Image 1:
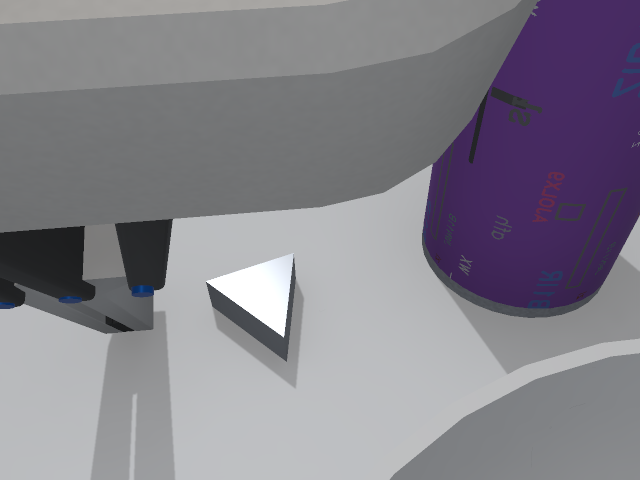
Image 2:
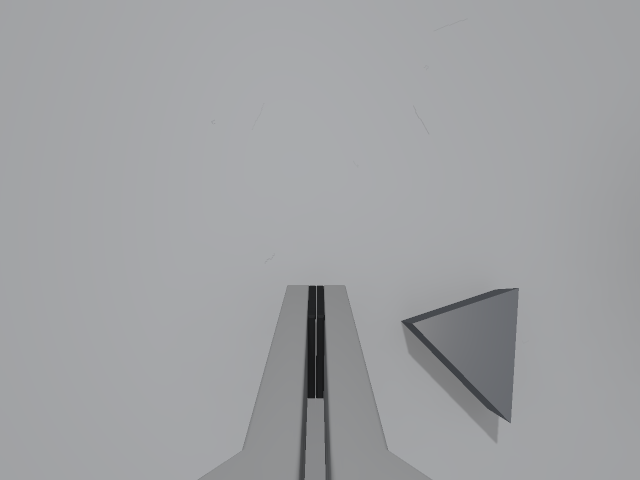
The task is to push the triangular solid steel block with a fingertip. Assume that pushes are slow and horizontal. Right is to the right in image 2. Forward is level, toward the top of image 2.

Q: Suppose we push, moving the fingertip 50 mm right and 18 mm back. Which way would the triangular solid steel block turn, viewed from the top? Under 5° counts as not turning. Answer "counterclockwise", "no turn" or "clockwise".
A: counterclockwise

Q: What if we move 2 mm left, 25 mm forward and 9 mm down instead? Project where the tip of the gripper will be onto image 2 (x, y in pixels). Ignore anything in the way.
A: (311, 239)
